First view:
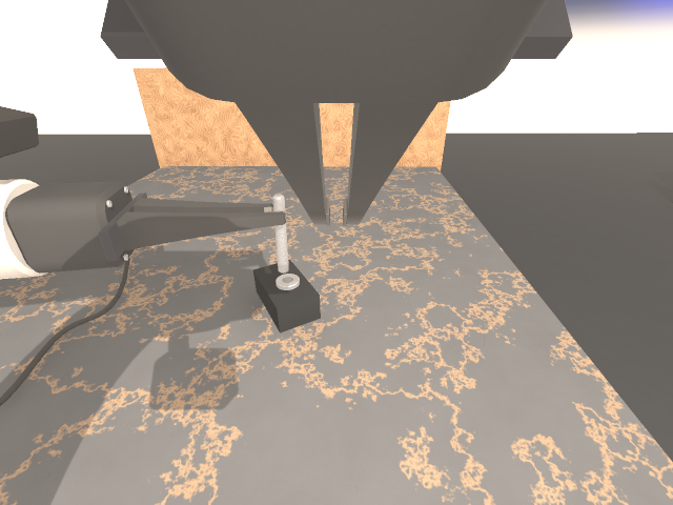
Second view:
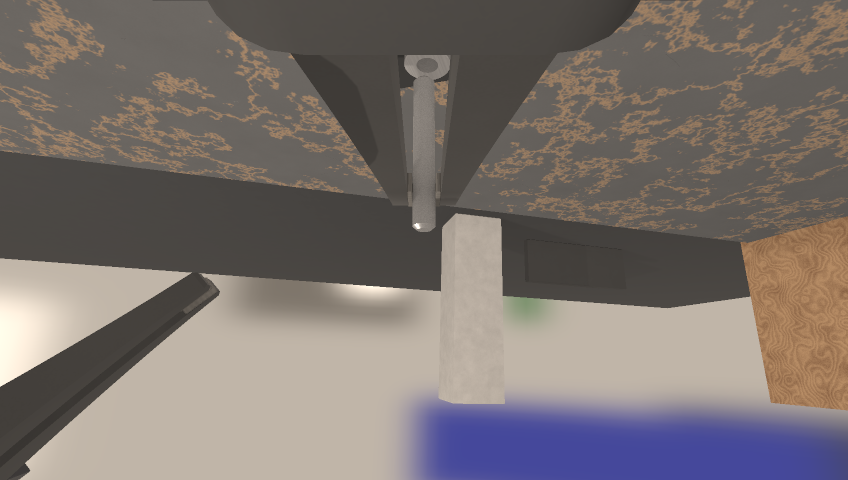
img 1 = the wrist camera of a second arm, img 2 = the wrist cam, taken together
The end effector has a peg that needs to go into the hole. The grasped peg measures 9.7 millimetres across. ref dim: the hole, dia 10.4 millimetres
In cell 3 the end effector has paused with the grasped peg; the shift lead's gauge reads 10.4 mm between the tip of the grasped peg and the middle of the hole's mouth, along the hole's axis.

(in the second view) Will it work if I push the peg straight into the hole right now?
Not yet. Move the peg 1 mm right and 3 mm to the far side. Then guide it straight in.
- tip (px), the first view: (283,271)
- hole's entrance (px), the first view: (287,279)
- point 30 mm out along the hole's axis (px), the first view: (284,252)
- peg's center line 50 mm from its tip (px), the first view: (280,220)
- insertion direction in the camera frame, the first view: [0.01, 0.87, 0.49]
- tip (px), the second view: (423,79)
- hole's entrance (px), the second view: (427,65)
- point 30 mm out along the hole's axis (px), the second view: (425,120)
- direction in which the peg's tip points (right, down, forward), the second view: [0.00, -0.97, 0.25]
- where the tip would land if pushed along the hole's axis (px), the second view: (424,61)
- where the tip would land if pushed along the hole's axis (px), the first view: (284,280)
